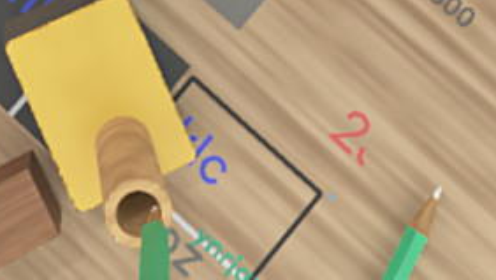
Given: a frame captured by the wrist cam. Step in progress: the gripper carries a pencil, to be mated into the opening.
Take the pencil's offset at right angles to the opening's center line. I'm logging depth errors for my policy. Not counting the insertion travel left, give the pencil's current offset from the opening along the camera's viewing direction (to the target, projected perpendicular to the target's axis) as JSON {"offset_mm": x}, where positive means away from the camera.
{"offset_mm": -1.5}

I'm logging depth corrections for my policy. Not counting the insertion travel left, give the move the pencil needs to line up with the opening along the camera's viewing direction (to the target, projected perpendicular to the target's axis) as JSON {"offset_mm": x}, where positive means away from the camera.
{"offset_mm": 1.5}

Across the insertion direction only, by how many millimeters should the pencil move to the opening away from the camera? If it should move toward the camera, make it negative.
+1.5 mm

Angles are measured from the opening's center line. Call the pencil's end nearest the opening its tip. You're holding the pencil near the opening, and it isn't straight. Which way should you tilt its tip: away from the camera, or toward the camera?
toward

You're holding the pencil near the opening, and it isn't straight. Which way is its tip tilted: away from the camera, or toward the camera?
away

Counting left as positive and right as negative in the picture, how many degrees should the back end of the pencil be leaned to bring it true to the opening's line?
-7°

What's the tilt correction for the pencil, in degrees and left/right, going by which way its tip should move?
7° left

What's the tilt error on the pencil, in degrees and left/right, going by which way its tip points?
7° right

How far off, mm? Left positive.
-4.4 mm

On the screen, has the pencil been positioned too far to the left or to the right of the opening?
It has been positioned too far to the right.
